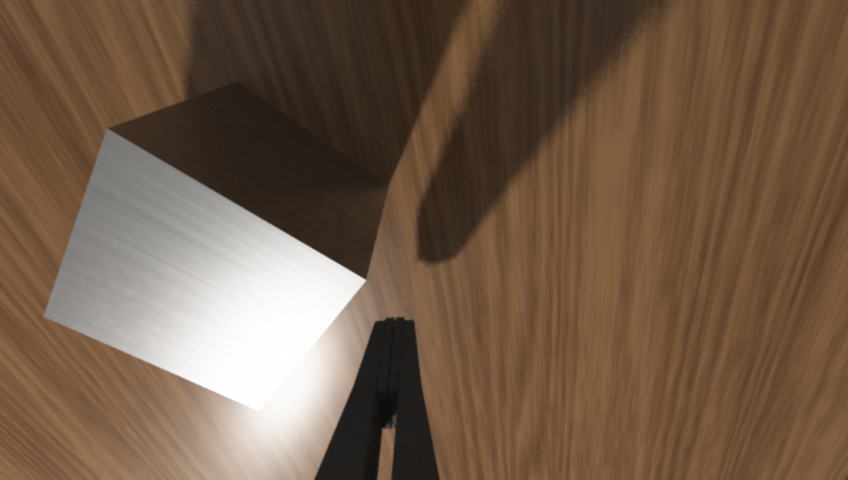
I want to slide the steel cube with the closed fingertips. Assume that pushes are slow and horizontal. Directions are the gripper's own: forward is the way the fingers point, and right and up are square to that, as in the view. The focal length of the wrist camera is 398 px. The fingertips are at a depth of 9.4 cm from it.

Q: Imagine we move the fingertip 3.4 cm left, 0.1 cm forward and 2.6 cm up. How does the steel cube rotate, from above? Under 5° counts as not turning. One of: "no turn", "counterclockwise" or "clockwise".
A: clockwise
